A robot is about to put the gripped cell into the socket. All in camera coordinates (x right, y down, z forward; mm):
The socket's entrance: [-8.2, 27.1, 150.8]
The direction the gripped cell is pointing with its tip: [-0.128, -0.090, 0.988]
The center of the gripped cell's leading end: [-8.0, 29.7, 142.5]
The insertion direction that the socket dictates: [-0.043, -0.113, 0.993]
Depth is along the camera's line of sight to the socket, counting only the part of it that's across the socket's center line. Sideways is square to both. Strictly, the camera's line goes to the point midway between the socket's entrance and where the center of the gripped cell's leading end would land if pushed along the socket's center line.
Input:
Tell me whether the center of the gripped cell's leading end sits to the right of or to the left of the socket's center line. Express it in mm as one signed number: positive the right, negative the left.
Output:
-0.1
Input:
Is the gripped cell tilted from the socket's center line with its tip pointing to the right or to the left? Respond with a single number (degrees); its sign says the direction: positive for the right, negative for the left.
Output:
-5
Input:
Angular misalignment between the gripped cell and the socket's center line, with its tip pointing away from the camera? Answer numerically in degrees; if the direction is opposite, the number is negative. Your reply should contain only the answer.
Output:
1
